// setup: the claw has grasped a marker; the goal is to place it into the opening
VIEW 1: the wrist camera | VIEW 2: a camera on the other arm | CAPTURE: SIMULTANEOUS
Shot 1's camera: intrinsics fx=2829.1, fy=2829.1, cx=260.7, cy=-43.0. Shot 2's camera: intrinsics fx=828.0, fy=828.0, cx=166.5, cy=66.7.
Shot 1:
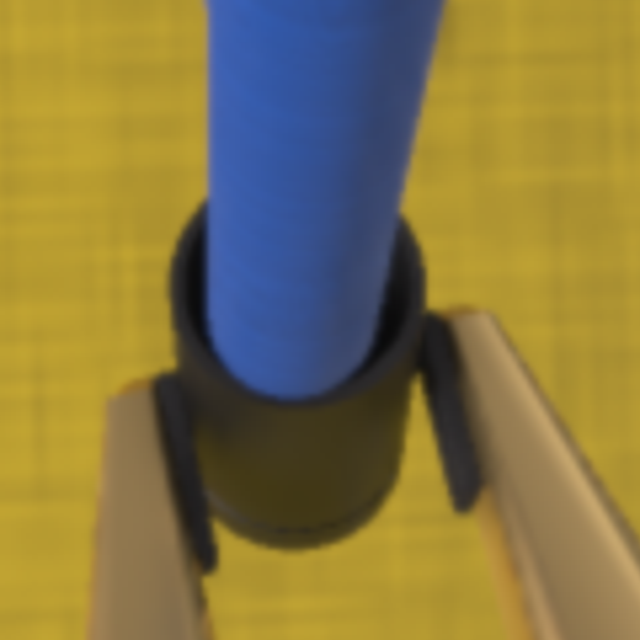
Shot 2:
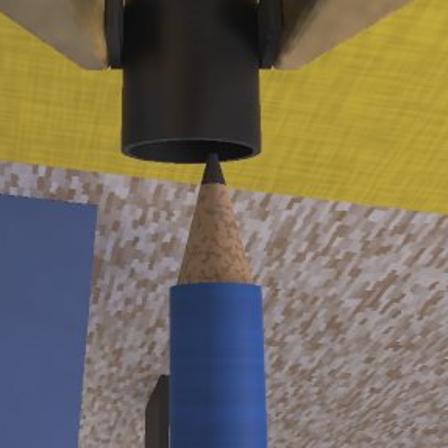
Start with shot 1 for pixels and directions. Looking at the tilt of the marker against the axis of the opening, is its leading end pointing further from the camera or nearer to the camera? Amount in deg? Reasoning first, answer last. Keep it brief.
If it were straight, the marker would be seen about 18° from end-on
It's seen about 13° from end-on
Its back end leans 18 - 13 = 5° nearer to the camera, so its leading end points further from the camera
=> Further, 5 degrees
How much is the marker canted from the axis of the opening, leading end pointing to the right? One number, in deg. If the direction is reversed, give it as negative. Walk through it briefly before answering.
Leading end at (286, 372)
50 mm back along its center line: (302, 214)
If it were straight, that would be at (290, 158)
The difference has a component of 13.5 px to the right
At about 13.63 px/mm, that's 13.5 / 13.63 = 1.0 mm
Its back end leans asin(1.0 / 50) = 1° that way, so its leading end points to the left
=> -1
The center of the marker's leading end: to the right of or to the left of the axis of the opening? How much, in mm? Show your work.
Leading end at (286, 372), opening at (297, 283)
Gap along the axis ≈ 2.0 mm
Pushed straight in, it lands at (286, 379)
Its miss has a component of 9.4 px to the left
Scale that way ≈ 11.0 px/mm
Offset = 9.4 / 11.0 = 0.9 mm
=> Left, 0.9 mm
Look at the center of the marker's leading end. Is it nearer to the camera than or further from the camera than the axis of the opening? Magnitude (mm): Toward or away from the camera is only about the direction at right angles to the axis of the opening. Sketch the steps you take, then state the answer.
Shot 1: leading end at (286, 372), opening at (297, 283)
Shot 2: leading end at (212, 154), opening at (191, 152)
Let g be the gap along the axis, d the offset away from shot 1's camera, and s the offset to the right in shot 1
s ≈ -0.9 mm
In shot 1 it looks -8.0 mm out along the axis: 0.34 g + 0.94 d = -8.0
In shot 2 it looks 0.4 mm out along the axis: 0.98 g + 0.17 d - 0.05 s = 0.4
Solving: g = 2.0 mm, d = -9.2 mm
=> Nearer, 9.2 mm
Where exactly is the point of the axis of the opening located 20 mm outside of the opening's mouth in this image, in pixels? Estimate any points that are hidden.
(299, 202)
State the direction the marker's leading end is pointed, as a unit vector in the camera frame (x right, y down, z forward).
[-0.02, 0.37, 0.93]
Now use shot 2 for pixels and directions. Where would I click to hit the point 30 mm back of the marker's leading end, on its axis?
(216, 354)
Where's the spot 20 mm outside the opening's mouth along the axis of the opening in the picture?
(191, 273)
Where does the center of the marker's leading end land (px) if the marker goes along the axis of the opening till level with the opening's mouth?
(212, 142)
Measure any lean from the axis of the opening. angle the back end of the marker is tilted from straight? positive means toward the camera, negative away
+5°
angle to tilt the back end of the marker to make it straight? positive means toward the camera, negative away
-5°
